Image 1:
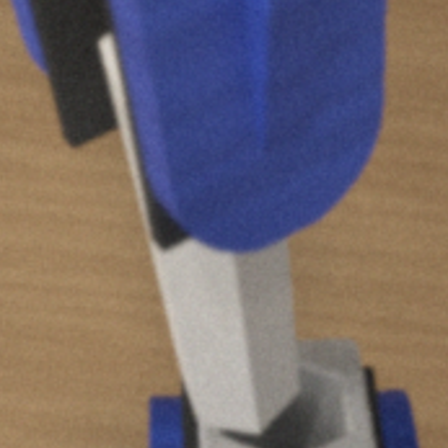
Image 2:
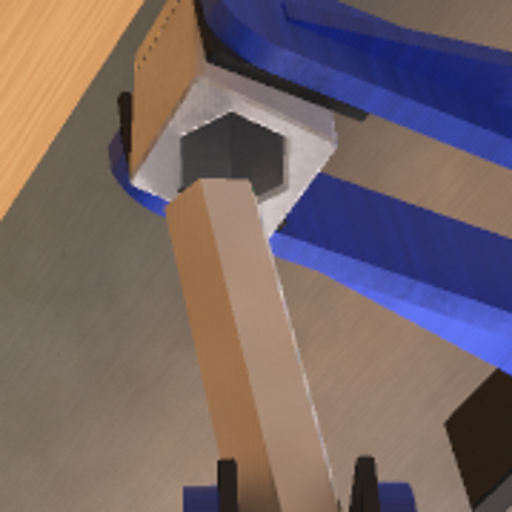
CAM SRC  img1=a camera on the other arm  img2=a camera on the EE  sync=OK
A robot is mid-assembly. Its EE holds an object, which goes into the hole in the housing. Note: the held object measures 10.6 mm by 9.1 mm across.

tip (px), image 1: x=240, y=384
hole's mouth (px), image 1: x=284, y=404
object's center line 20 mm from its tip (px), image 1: x=220, y=262
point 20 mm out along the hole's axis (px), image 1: x=293, y=236
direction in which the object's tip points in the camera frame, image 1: [0.10, 0.53, 0.84]
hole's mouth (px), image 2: x=232, y=164
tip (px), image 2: x=212, y=206
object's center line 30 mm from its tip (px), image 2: x=274, y=457
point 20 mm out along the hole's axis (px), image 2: x=237, y=294
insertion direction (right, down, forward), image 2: [-0.03, -0.70, 0.72]
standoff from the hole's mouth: 2.6 mm
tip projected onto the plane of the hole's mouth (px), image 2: x=211, y=190
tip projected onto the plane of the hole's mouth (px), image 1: x=240, y=404

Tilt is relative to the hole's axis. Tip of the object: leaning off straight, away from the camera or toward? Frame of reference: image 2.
Toward

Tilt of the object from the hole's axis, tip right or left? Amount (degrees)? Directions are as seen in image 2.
left, 10°

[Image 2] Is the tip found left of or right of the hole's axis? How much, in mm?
left, 2.2 mm

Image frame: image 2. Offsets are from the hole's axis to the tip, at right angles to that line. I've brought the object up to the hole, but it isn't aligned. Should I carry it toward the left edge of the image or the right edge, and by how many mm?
The right edge, 2.2 mm

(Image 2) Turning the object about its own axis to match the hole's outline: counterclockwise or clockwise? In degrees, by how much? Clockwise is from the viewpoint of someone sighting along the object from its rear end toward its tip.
clockwise, 15°

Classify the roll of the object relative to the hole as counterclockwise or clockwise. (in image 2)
counterclockwise

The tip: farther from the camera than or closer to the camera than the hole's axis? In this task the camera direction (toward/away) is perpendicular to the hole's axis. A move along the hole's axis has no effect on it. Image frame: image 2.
farther

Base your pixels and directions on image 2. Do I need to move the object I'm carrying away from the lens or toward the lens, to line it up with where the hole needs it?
I need to move it toward the lens.
